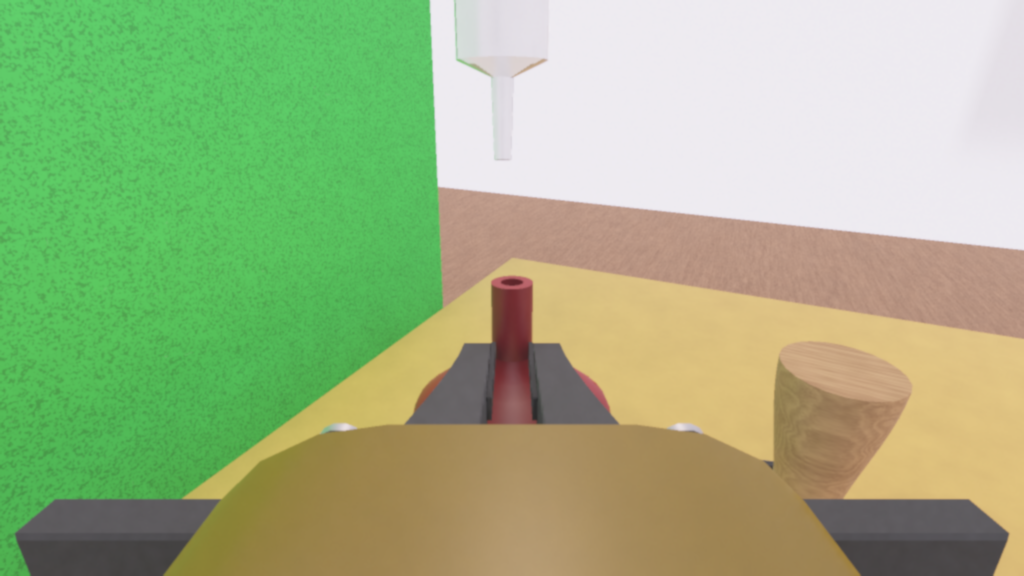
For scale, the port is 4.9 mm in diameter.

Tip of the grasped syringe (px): (502, 159)
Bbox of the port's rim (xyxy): [500, 278, 523, 285]
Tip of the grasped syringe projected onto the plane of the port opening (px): (503, 275)
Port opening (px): (512, 282)
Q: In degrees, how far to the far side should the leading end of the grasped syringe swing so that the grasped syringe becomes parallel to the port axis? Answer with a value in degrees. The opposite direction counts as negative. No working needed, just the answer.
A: 0.0
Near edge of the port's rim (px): (512, 285)
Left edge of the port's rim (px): (500, 282)
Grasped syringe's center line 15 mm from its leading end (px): (502, 81)
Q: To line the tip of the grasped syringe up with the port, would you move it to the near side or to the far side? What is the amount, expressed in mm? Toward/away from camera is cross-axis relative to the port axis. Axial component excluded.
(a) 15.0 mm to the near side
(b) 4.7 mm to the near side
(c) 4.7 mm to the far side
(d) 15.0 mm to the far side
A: b
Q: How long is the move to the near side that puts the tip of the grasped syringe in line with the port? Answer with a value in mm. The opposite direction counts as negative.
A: 4.7
